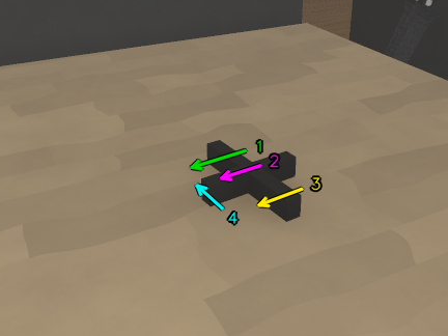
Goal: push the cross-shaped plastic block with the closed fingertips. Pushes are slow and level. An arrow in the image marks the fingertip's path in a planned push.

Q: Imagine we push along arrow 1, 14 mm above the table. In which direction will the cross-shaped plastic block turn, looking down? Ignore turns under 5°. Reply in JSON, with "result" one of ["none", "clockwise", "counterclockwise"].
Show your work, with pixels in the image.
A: The push goes from [245, 150] to [192, 167].
In the image, it goes mostly left.
The center of mass is at [250, 177].
The push's line passes above the center of mass.
Pushing left, above the center of mass, turns it counterclockwise.
Answer: {"result": "counterclockwise"}
